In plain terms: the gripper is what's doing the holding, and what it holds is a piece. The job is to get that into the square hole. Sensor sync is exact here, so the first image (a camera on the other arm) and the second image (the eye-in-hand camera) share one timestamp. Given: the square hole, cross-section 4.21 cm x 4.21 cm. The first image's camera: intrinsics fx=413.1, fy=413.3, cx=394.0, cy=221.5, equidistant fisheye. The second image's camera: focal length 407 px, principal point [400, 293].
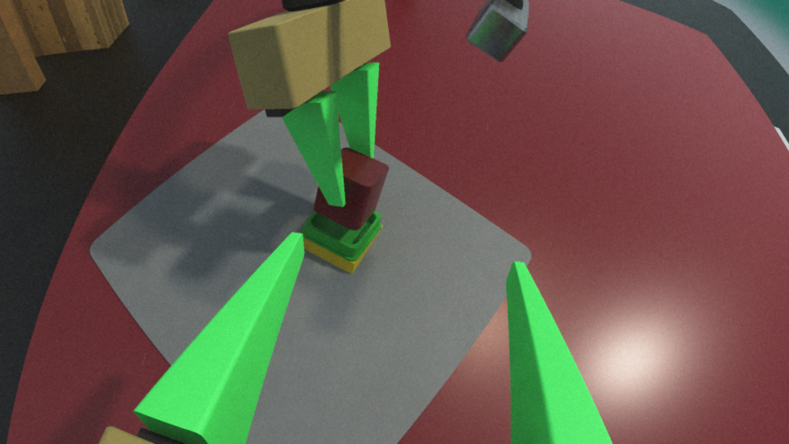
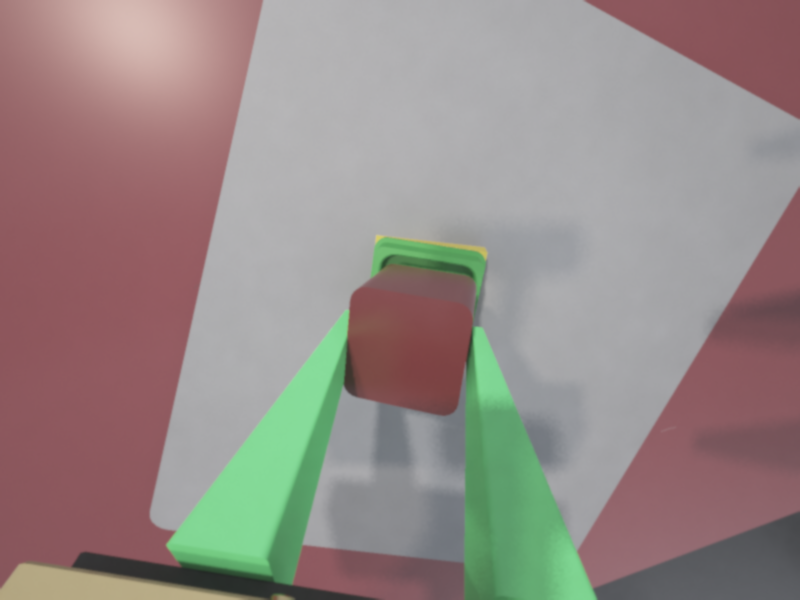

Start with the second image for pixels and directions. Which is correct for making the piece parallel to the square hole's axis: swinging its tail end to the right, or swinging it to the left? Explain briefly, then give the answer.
Leading end at [423, 315]
30 mm back along its center line: [410, 341]
If it were straight, that would be at [421, 345]
The difference has a component of 11.3 px to the left
At about 2.83 px/mm, that's 11.3 / 2.83 = 4.0 mm
Its tail end leans asin(4.0 / 30) = 8° that way, so its leading end points to the right
Final answer: Right
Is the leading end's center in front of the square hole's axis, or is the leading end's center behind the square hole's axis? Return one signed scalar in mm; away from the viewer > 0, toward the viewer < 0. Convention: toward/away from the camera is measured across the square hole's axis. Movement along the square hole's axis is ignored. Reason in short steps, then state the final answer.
The second image: leading end at [423, 315], square hole at [422, 305]
The first image: leading end at [345, 208], square hole at [344, 218]
Let g be the gap along the axis, d the offset away from the second image's camera, and s the offset to the right in the second image
s ≈ 0.8 mm
In the second image it looks 4.2 mm out along the axis: 0.33 g + 0.94 d - 0.01 s = 4.2
In the first image it looks 8.2 mm out along the axis: 0.72 g + 0.22 d - 0.66 s = 8.2
Solving: g = 12.0 mm, d = 0.2 mm
Final answer: 0.2
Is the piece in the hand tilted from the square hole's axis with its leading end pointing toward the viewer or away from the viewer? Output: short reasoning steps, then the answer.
Leading end at [423, 315]
30 mm back along its center line: [410, 341]
If it were straight, that would be at [421, 345]
The difference has a component of 3.3 px toward the viewer
At about 2.58 px/mm, that's 3.3 / 2.58 = 1.3 mm
Its tail end leans asin(1.3 / 30) = 2° that way, so its leading end points away from the viewer
Final answer: Away
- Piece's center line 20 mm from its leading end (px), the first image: [350, 188]
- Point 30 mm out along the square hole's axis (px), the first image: [348, 191]
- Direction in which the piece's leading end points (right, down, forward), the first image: [-0.28, 0.76, 0.59]
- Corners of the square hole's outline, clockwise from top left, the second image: [382, 253], [477, 268], [459, 354], [370, 340]
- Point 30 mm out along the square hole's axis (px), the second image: [419, 331]
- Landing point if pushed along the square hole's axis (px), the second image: [423, 306]
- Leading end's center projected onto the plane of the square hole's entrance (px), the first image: [343, 219]
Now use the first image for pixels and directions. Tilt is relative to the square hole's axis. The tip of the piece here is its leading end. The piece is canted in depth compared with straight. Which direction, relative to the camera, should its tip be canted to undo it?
Away from the camera
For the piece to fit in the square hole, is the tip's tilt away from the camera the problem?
No
